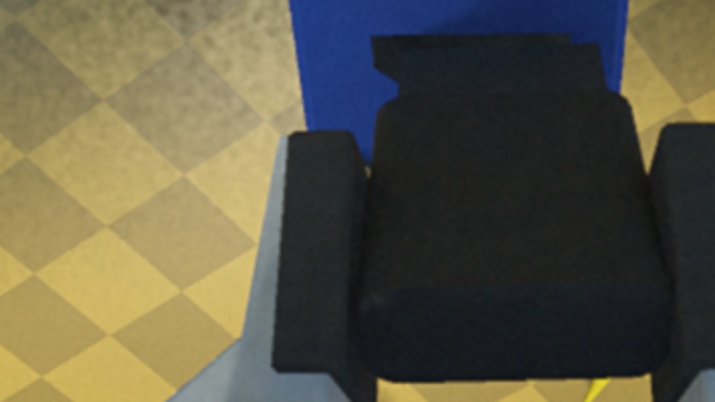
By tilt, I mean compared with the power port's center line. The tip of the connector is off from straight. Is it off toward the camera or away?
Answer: away

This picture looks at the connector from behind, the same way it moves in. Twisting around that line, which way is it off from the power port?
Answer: Counterclockwise.

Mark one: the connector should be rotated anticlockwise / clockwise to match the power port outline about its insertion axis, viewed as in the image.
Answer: clockwise

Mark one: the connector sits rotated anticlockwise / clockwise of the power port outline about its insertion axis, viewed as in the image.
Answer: anticlockwise

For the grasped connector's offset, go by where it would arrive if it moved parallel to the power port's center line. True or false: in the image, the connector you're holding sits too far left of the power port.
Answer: False

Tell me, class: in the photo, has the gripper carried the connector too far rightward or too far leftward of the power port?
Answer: It has carried it too far rightward.
